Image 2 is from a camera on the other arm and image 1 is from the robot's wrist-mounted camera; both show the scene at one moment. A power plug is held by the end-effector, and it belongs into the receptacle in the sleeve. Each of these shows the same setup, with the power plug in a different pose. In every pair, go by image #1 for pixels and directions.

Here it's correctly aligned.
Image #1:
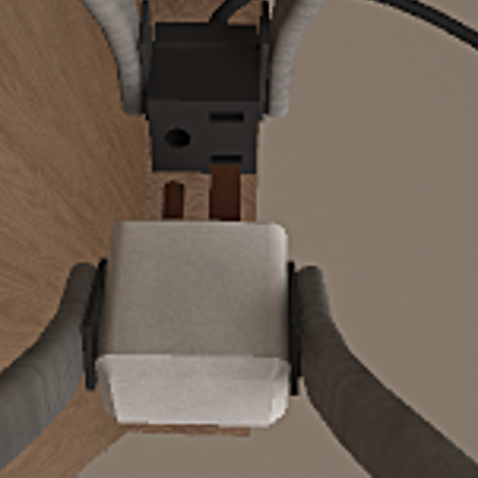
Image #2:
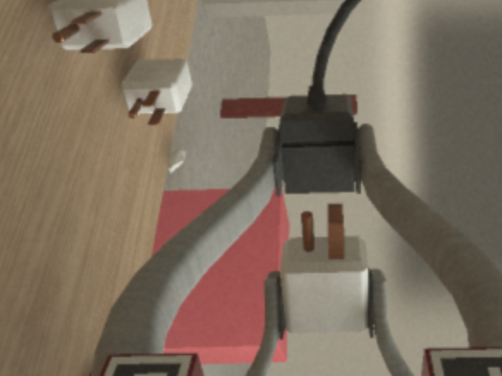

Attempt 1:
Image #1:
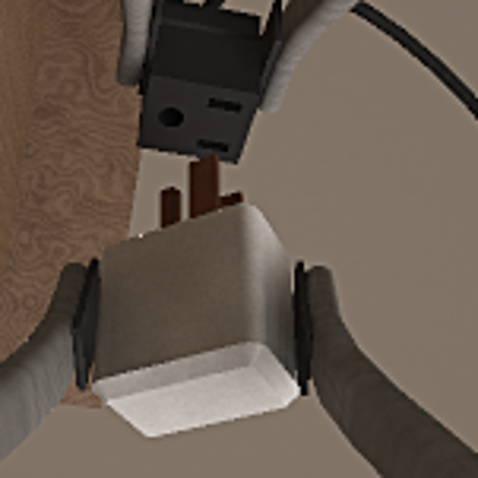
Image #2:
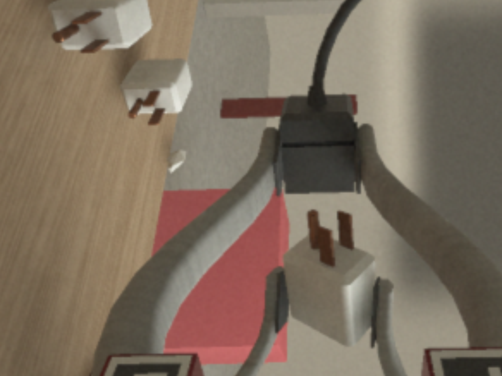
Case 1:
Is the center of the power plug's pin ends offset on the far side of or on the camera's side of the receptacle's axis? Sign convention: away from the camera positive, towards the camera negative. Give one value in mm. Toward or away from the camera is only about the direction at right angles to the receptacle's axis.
1.6
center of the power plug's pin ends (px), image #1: (195, 184)
